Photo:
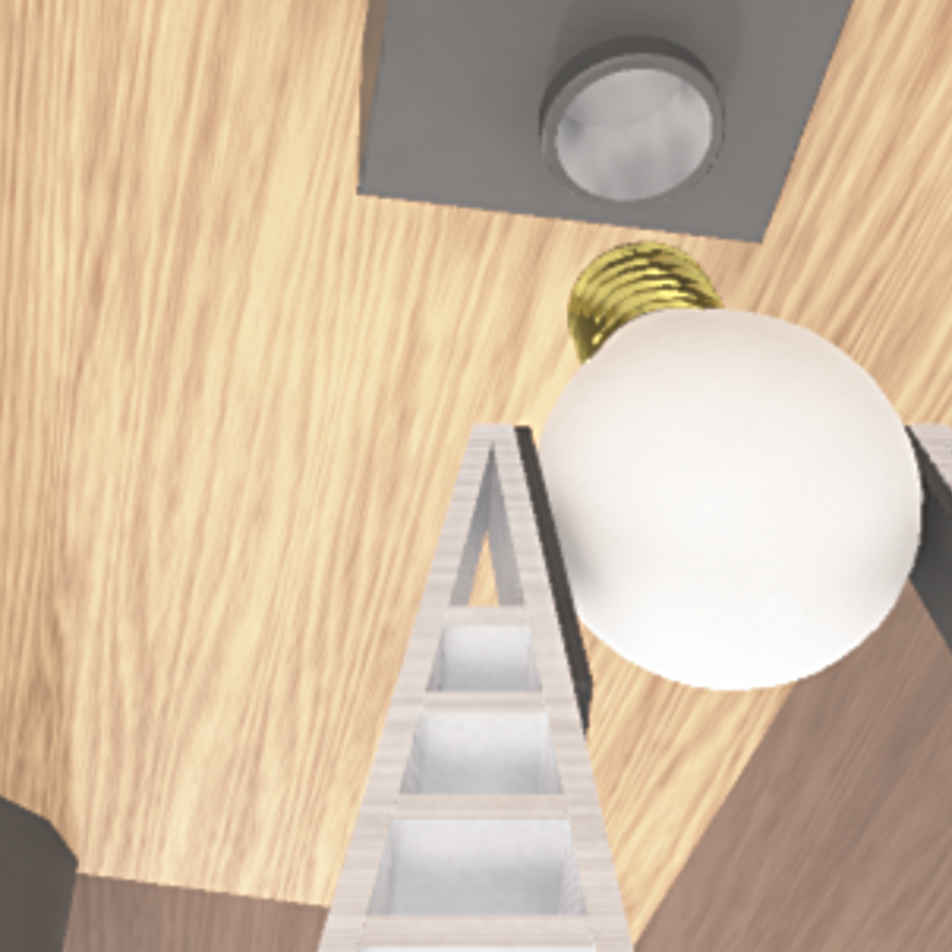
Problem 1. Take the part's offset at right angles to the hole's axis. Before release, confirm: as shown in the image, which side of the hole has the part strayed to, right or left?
Left
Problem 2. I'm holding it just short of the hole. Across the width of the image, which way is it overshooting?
To the left.
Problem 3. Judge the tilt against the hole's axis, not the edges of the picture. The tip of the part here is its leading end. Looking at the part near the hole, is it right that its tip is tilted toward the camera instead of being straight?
No
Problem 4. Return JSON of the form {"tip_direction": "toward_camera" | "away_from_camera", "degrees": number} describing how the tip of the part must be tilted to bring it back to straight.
{"tip_direction": "toward_camera", "degrees": 9}
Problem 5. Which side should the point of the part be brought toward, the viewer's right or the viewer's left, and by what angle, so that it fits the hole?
The viewer's right, 5°
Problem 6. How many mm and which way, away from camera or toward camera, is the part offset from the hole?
11.7 mm away from the camera.
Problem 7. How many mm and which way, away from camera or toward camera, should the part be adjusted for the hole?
11.7 mm toward the camera.
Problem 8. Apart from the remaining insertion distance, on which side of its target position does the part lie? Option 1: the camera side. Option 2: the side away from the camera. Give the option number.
2
